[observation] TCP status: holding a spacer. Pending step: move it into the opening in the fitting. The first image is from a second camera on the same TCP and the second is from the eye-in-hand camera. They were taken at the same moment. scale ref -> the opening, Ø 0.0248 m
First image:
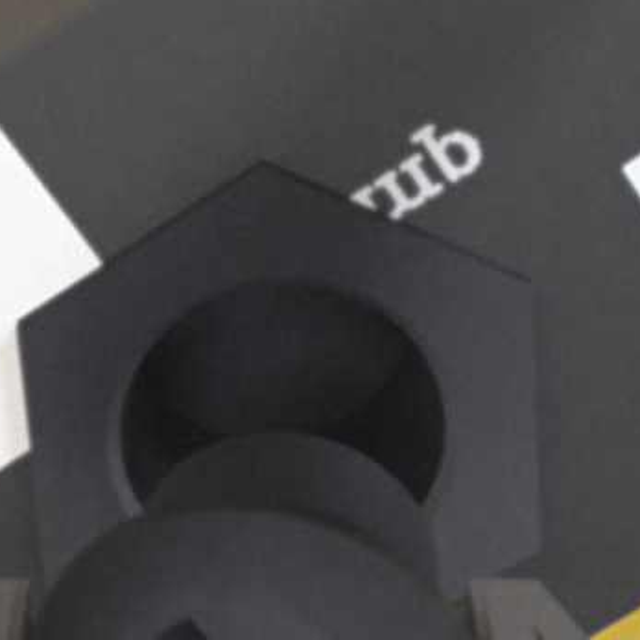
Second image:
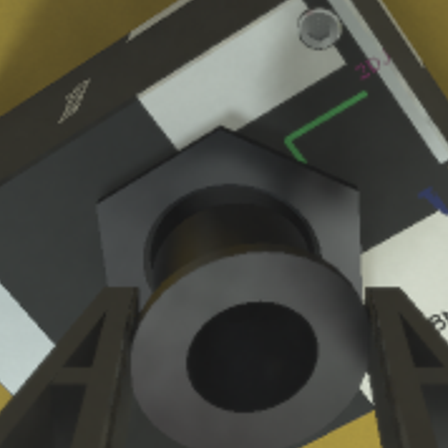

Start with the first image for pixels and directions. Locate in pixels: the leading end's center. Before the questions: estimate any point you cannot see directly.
(285, 572)
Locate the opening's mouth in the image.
(283, 441)
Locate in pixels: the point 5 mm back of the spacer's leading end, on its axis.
(276, 609)
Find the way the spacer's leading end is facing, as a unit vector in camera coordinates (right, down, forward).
[0.15, -0.29, 0.94]
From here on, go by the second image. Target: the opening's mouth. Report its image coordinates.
(232, 263)
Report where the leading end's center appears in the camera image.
(231, 273)
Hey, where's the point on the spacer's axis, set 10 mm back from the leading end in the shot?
(242, 317)
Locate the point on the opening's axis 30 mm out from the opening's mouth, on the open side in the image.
(222, 401)
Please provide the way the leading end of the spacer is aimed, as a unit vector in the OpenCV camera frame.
[-0.15, -0.35, 0.92]
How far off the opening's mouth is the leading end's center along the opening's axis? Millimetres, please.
10.2 mm
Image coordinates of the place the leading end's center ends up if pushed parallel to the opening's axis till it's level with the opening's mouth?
(234, 234)
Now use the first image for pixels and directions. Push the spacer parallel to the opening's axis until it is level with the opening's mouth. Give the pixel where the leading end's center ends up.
(278, 500)
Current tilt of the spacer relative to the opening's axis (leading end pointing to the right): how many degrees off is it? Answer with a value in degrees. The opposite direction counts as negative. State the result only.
10.4
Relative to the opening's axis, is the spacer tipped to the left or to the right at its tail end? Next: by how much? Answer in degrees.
10.4° left
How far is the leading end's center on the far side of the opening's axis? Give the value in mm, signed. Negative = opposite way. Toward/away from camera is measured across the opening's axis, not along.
4.9
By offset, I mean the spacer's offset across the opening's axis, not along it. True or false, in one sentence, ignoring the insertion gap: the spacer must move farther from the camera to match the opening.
False, it must not move farther from the camera.
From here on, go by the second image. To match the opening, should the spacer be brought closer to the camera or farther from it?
Farther
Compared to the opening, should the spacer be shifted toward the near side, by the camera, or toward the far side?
Toward the far side, 5.0 mm.
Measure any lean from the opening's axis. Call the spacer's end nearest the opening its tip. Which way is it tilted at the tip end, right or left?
left
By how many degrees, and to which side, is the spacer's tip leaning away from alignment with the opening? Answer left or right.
10.4 degrees, left
